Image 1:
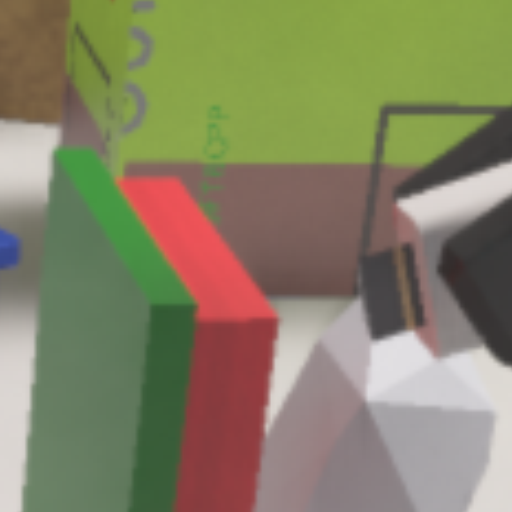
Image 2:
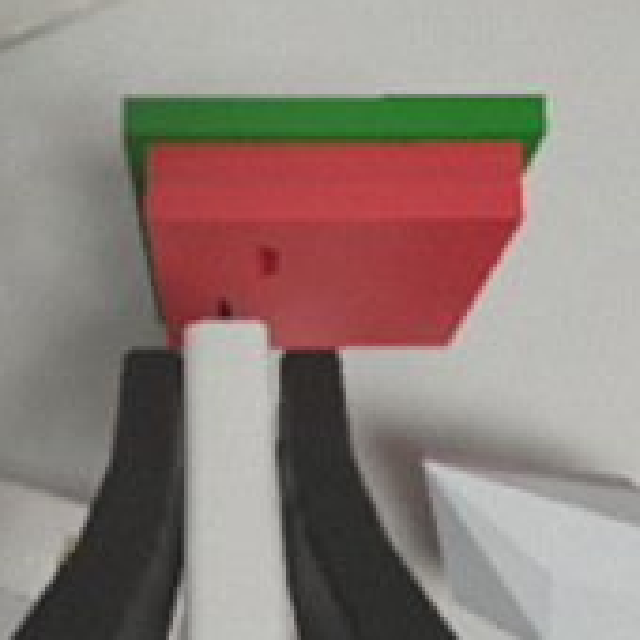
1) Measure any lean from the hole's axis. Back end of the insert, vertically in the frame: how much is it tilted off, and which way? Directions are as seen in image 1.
17°, up

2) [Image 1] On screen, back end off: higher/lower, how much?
Higher, 17°

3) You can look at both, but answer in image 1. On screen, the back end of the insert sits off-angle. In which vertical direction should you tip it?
Down

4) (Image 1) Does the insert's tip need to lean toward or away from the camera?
It needs to lean toward the camera.

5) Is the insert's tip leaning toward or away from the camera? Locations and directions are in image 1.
It's leaning away from the camera.

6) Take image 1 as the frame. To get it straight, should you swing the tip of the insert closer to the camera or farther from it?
closer

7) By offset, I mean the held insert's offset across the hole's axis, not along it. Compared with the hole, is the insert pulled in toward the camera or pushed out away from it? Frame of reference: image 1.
Pulled in

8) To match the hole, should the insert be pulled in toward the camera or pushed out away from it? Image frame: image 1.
Pushed out

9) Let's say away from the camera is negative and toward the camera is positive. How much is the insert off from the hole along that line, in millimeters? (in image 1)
+9 mm

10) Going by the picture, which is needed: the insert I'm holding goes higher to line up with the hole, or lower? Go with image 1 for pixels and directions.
lower
